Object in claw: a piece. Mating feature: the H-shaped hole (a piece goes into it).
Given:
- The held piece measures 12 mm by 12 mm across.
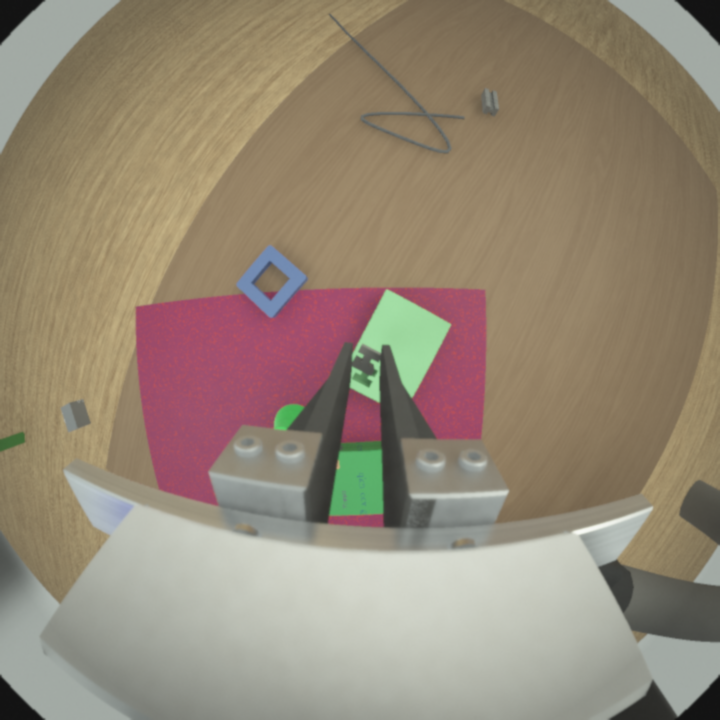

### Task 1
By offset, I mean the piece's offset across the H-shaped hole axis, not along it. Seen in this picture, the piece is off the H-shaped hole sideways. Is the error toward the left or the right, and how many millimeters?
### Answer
Toward the right, 1 mm

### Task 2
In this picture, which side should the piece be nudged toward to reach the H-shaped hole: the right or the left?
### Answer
It should be nudged toward the left.

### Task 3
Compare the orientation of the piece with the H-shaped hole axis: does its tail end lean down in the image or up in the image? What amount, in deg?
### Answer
0°

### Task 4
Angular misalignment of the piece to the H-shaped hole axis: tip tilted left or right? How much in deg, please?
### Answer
0°

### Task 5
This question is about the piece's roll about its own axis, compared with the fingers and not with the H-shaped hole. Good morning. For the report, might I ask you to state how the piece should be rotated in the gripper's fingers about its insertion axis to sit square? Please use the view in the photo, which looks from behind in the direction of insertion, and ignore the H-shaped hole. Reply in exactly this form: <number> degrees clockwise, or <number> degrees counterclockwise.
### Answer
24 degrees counterclockwise

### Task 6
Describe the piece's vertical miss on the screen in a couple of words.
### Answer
Too far up

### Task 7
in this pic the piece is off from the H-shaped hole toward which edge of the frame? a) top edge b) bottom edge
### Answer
a

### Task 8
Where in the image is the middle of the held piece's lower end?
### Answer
(366,356)

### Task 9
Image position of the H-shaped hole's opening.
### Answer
(365,374)

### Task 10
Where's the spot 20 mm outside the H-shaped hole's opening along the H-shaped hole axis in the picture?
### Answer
(364,379)

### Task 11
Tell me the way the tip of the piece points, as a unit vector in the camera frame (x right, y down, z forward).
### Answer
[0.03, -0.09, 1.00]

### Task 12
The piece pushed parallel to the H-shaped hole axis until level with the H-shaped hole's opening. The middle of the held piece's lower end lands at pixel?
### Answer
(366,354)
